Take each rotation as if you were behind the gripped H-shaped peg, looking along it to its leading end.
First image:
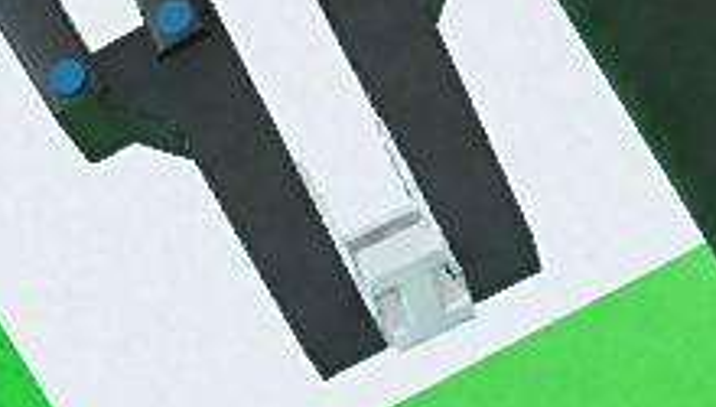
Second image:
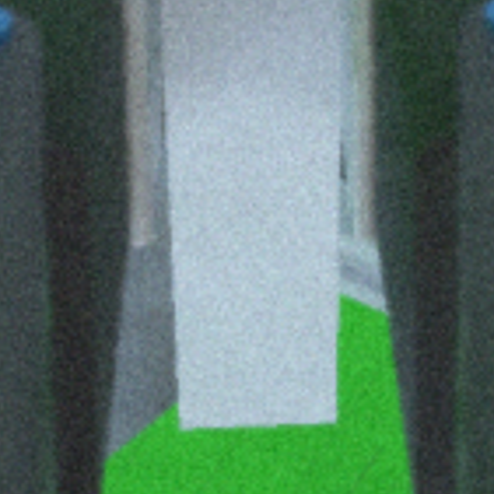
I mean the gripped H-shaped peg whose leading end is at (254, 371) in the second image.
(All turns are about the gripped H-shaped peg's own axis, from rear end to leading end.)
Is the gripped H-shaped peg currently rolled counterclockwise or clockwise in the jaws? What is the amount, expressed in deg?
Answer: Counterclockwise, 2°
